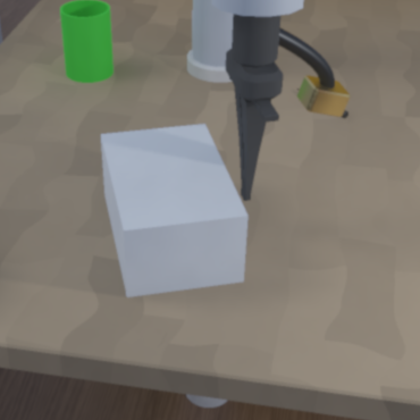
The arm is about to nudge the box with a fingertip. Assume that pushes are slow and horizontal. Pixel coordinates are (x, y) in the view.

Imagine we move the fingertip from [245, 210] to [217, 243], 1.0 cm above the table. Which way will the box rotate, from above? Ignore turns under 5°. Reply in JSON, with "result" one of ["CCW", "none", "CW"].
{"result": "CW"}
